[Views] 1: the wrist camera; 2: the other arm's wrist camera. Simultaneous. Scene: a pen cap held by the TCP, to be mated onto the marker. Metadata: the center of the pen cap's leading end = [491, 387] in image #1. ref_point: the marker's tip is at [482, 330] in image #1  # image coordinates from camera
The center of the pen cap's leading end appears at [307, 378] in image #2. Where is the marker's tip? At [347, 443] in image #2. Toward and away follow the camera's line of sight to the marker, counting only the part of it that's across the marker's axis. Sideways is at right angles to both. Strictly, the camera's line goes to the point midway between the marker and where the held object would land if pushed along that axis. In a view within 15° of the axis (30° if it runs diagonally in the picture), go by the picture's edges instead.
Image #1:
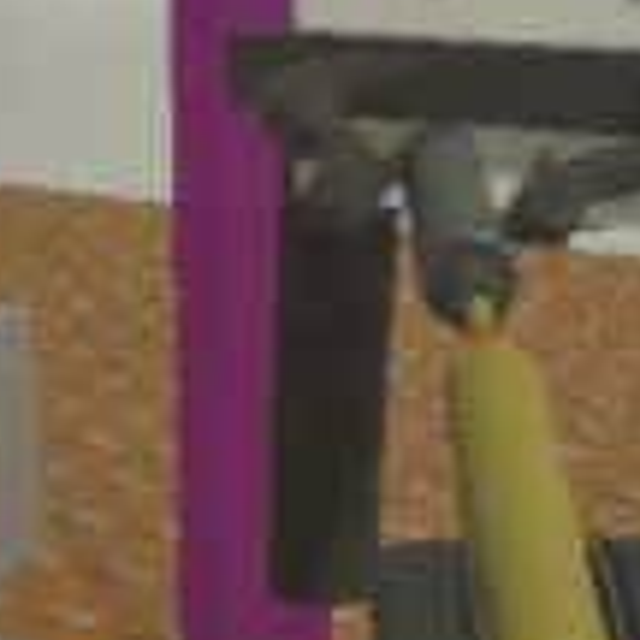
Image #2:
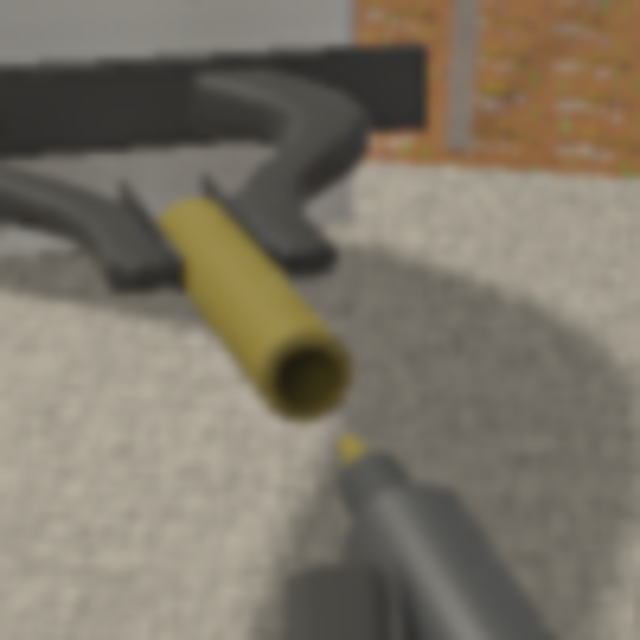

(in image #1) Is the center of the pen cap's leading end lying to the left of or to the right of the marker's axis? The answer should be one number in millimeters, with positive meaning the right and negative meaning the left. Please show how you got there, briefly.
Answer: Leading end at [491, 387], marker at [482, 330]
Gap along the axis ≈ 14.3 mm
Pushed straight on, it lands at [478, 337]
Its miss has a component of 5.3 px to the left
Scale that way ≈ 9.34 px/mm
Offset = 5.3 / 9.34 = 0.6 mm
Final answer: -0.6
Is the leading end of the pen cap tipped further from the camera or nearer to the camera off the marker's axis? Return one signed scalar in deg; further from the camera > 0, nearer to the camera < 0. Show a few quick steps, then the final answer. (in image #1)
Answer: Leading end at [491, 387]
30 mm back along its center line: [526, 559]
If it were straight, that would be at [525, 522]
The difference has a component of 36.7 px further from the camera
At about 10.56 px/mm, that's 36.7 / 10.56 = 3.5 mm
Its back end leans asin(3.5 / 30) = 7° that way, so its leading end points nearer to the camera
Final answer: -7
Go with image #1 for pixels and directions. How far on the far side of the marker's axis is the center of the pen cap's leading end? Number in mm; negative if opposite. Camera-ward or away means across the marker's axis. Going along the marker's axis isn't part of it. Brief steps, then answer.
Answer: Image #1: leading end at [491, 387], marker at [482, 330]
Image #2: leading end at [307, 378], marker at [347, 443]
Let g be the gap along the axis, d the offset away from image #1's camera, and s the offset to the right in image #1
s ≈ -0.6 mm
In image #1 it looks 5.7 mm out along the axis: 0.35 g + 0.94 d = 5.7
In image #2 it looks 7.5 mm out along the axis: 0.57 g - 0.59 d + 0.58 s = 7.5
Solving: g = 14.5 mm, d = 0.7 mm
Final answer: 0.7
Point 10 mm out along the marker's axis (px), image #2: [316, 392]
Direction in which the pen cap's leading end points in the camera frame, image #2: [0.32, 0.42, -0.85]
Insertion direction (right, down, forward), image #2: [0.31, 0.52, -0.79]
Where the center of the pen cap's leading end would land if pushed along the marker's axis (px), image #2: [351, 451]
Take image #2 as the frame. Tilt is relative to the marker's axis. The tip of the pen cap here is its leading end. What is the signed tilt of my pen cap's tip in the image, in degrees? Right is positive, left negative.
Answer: 4°
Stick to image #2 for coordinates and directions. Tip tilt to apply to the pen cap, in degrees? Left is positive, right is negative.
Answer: +4°
